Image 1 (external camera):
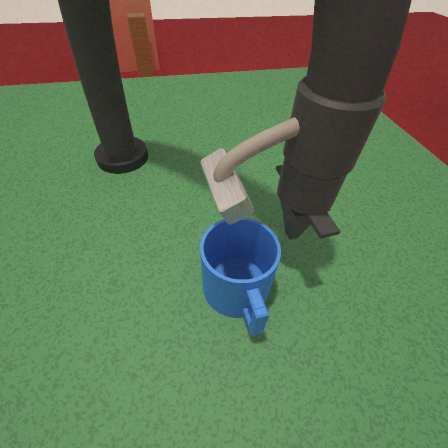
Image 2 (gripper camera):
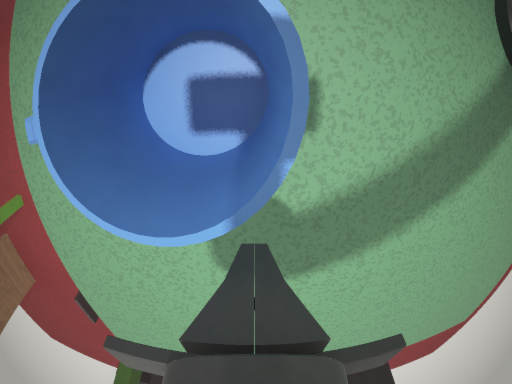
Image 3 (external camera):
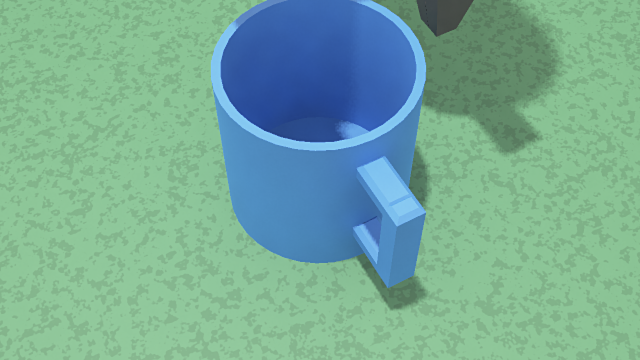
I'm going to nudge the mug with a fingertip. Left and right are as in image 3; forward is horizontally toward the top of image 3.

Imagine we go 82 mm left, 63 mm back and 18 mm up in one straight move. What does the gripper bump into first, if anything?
The mug
